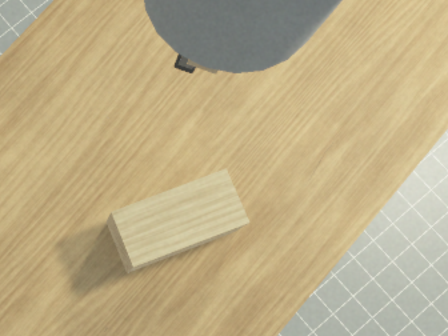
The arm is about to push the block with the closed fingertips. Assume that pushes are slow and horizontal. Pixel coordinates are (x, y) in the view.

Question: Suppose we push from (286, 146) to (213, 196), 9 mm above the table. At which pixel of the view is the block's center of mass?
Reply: (175, 222)

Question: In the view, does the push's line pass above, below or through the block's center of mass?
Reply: Through it

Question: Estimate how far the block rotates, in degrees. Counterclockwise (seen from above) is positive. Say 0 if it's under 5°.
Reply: 0
